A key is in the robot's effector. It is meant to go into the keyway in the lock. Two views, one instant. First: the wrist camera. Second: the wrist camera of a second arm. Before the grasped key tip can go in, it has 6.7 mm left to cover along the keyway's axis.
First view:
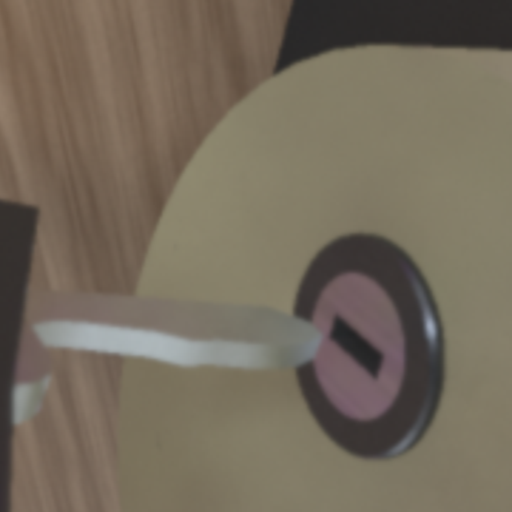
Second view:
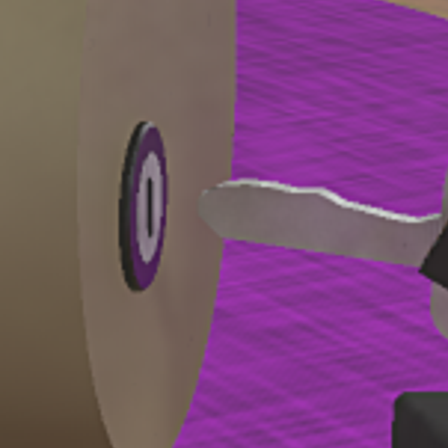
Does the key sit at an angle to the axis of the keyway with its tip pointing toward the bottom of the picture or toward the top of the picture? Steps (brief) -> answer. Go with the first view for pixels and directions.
Tip at [312, 340]
20 mm back along its center line: [109, 327]
If it were straight, that would be at [112, 356]
The difference has a component of 29.7 px toward the top of the picture
At about 12.63 px/mm, that's 29.7 / 12.63 = 2.4 mm
Its rear end leans asin(2.4 / 20) = 7° that way, so its tip points toward the bottom of the picture
=> Down
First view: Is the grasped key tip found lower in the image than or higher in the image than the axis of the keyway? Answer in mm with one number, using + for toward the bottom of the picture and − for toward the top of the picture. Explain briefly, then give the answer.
Tip at [312, 340], keyway at [356, 346]
Gap along the axis ≈ 6.7 mm
Pushed straight in, it lands at [371, 335]
Its miss has a component of 9.4 px toward the top of the picture
Scale that way ≈ 11.35 px/mm
Offset = 9.4 / 11.35 = 0.8 mm
=> -0.8
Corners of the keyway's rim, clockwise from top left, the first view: [336, 312], [385, 355], [377, 380], [328, 337]
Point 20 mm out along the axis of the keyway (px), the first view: [168, 362]
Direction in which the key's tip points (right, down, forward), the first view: [0.88, 0.12, 0.47]
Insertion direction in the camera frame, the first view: [0.86, 0.01, 0.50]
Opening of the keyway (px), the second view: [149, 207]
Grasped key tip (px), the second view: [200, 202]
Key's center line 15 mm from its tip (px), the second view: [323, 220]
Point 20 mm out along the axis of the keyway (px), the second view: [315, 214]
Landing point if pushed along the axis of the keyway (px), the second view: [145, 200]
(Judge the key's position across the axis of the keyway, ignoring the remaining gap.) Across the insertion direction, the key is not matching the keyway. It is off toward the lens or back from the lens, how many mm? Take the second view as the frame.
Toward the lens, 2.3 mm.
